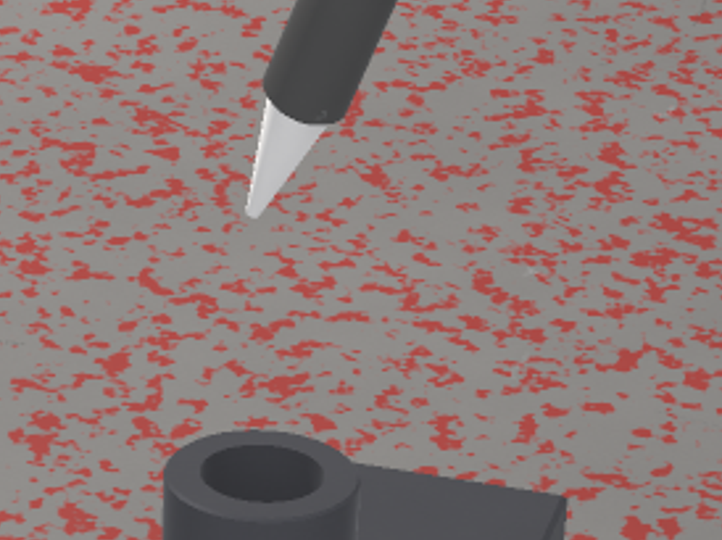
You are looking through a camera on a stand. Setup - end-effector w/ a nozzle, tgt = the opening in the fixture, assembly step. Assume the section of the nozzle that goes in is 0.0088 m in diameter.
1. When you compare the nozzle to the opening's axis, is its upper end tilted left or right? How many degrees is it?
Right, 18°
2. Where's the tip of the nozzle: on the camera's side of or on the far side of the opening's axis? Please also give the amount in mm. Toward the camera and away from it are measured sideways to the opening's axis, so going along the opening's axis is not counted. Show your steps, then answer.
Lower end at (252, 213), opening at (262, 473)
Gap along the axis ≈ 32.4 mm
Pushed straight in, it lands at (242, 443)
Its miss has a component of 28.7 px away from the camera
Scale that way ≈ 3.56 px/mm
Offset = 28.7 / 3.56 = 8.1 mm
Answer: Far side, 8.1 mm
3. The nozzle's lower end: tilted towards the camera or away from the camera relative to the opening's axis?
Away
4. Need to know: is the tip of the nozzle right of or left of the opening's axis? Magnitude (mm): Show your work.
Lower end at (252, 213), opening at (262, 473)
Gap along the axis ≈ 32.4 mm
Pushed straight in, it lands at (242, 443)
Its miss has a component of 21.6 px left
Scale that way ≈ 7.77 px/mm
Offset = 21.6 / 7.77 = 2.8 mm
Answer: Left, 2.8 mm
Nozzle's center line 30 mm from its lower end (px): (335, 25)
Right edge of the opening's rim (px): (324, 476)
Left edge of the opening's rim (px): (199, 470)
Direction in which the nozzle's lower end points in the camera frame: [-0.34, 0.68, 0.66]
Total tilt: 21°
